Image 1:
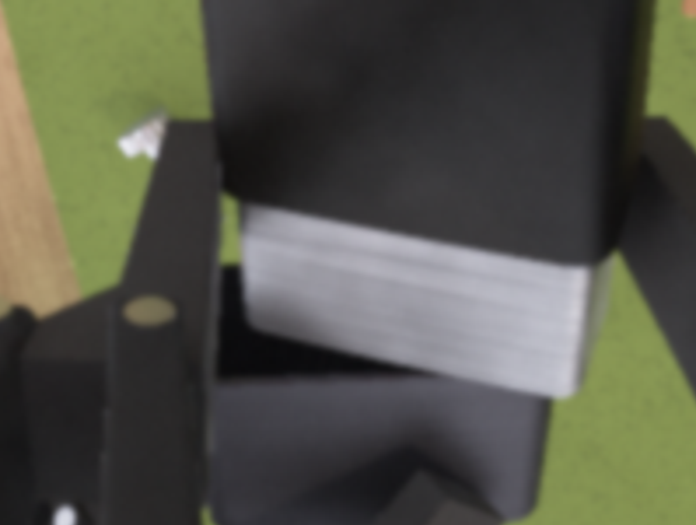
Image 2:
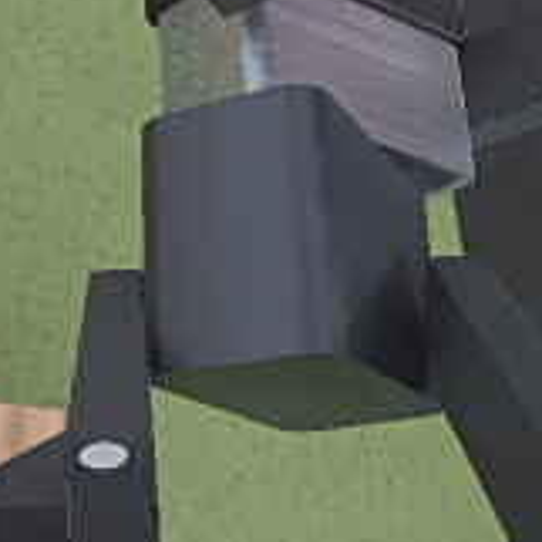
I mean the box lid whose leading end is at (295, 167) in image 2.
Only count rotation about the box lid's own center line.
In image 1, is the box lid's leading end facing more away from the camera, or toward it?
toward

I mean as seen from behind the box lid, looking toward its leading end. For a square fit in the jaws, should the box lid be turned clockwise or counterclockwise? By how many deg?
clockwise, 30 degrees
